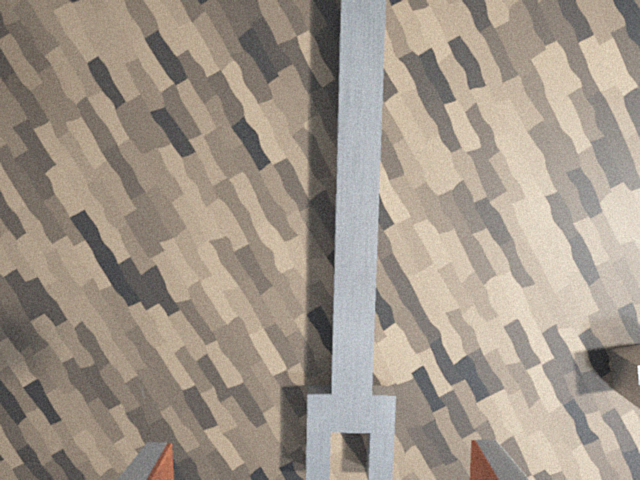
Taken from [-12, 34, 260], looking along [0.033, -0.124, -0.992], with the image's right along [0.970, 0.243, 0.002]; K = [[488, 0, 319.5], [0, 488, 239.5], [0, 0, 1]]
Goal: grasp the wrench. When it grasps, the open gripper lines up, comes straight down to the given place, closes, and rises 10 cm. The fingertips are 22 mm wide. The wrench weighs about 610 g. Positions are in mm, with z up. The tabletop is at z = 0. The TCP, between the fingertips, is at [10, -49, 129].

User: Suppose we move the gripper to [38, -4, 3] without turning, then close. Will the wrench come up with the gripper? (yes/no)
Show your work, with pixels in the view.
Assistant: Open fingertips: [313, 268] and [472, 267]
Their height above the table: 3 mm
Way in: clear.
The fingers overlap it by 10 mm from their tips.
Width at the pads: 21 mm
Once gripped, the pads press on it head-on.
Weight: about 610 g
Center of mass: [354, 268], 1 mm horizontally from the middle of where it's gripped
The pads can hold that.
Answer: yes

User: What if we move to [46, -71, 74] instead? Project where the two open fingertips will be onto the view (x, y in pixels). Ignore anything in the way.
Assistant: [290, 464] and [499, 463]
